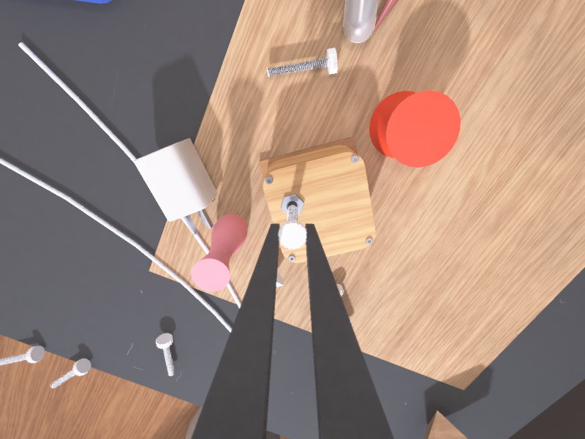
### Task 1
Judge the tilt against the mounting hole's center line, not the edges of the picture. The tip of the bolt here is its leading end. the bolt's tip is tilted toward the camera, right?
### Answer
no
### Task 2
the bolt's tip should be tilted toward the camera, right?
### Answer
yes
